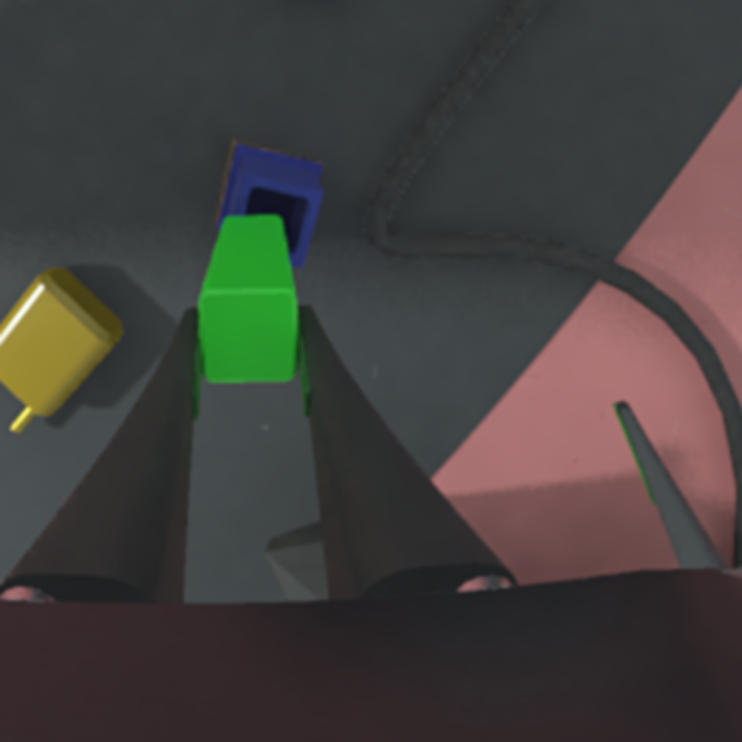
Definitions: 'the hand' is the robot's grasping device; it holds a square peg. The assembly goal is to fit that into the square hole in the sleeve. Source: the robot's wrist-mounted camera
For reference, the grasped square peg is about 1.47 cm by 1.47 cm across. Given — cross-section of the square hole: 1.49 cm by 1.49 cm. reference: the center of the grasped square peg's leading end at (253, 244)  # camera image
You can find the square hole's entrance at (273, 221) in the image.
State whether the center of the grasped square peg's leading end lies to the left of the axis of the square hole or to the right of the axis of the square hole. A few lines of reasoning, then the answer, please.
Tip at (253, 244), square hole at (273, 221)
Gap along the axis ≈ 2.2 mm
Pushed straight in, it lands at (252, 242)
Its miss has a component of 22.4 px left
Scale that way ≈ 3.98 px/mm
Offset = 22.4 / 3.98 = 5.6 mm
So: Left
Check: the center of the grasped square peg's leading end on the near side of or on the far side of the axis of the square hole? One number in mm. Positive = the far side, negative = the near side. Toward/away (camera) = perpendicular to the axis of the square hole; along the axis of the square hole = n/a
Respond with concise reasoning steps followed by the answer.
Tip at (253, 244), square hole at (273, 221)
Gap along the axis ≈ 2.2 mm
Pushed straight in, it lands at (252, 242)
Its miss has a component of 18.4 px to the far side
Scale that way ≈ 3.82 px/mm
Offset = 18.4 / 3.82 = 4.8 mm
So: 4.8
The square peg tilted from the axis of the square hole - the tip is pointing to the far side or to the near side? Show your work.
Tip at (253, 244)
50 mm back along its center line: (250, 288)
If it were straight, that would be at (257, 320)
The difference has a component of 31.0 px to the near side
At about 4.89 px/mm, that's 31.0 / 4.89 = 6.3 mm
Its rear end leans asin(6.3 / 50) = 7° that way, so its tip points to the far side
So: Far side
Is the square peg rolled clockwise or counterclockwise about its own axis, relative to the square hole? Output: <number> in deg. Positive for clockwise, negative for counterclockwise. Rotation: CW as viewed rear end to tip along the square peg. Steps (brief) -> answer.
Across its tip, its midline runs from (226, 245) to (280, 244)
Matched to the square hole, that would run from (226, 238) to (279, 250)
So it's rolled about 15° counterclockwise
So: -15
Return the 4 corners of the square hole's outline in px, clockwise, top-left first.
(251, 186), (309, 200), (294, 255), (237, 242)
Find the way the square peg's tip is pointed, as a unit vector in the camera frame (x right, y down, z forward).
[0.00, -0.21, 0.98]
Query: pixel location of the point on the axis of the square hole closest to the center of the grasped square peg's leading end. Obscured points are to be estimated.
(273, 223)
